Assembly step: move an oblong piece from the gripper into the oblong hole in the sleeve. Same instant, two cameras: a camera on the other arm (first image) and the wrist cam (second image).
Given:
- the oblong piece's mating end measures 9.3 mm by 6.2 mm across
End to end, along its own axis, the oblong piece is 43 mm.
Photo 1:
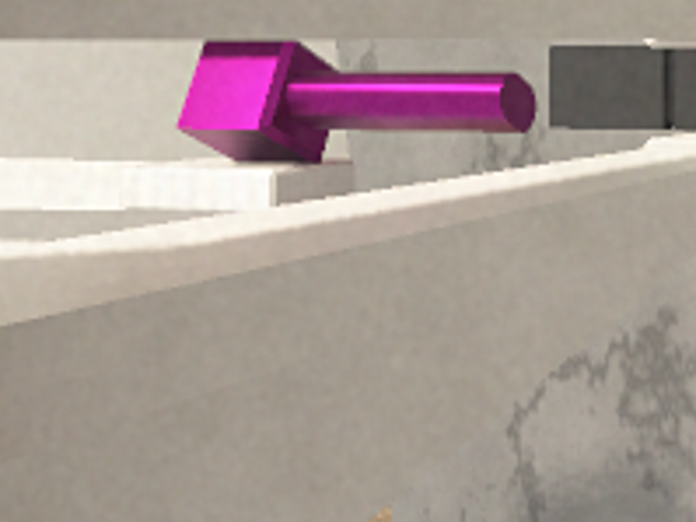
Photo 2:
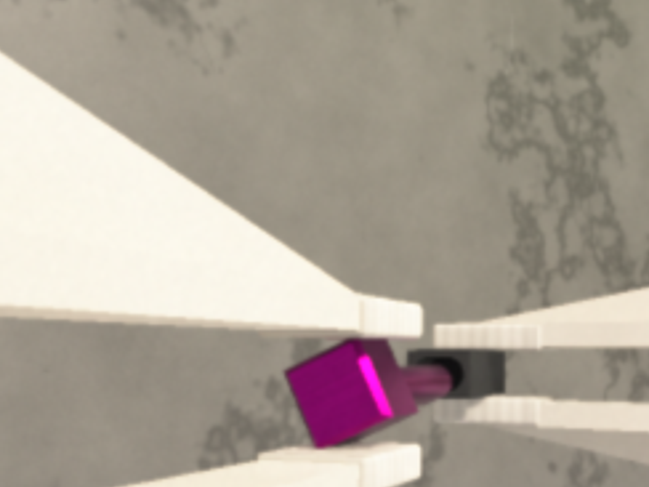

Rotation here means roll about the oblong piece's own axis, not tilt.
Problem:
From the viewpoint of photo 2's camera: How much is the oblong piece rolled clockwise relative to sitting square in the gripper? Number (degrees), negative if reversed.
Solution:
-25
